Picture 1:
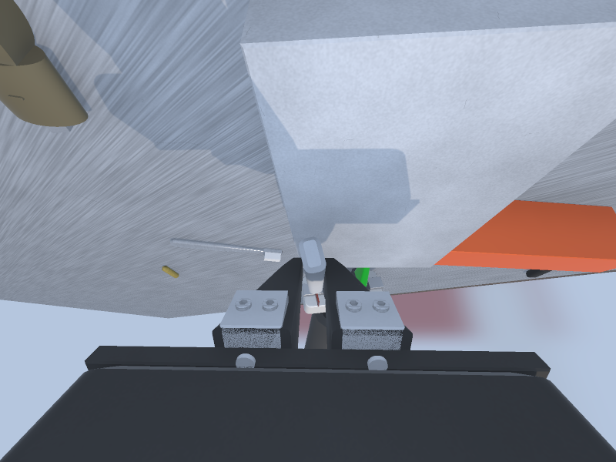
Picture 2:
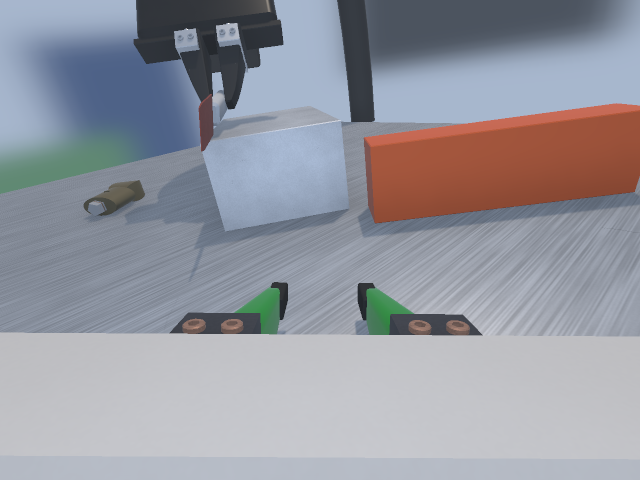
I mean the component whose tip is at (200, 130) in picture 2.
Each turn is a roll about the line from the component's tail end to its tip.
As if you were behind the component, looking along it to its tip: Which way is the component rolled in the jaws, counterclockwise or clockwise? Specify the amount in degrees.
Counterclockwise, 14 degrees
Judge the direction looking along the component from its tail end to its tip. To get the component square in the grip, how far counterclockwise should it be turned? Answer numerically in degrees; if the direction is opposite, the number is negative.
-14
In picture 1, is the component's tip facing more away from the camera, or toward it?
Away
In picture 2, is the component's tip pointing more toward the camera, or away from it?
Toward
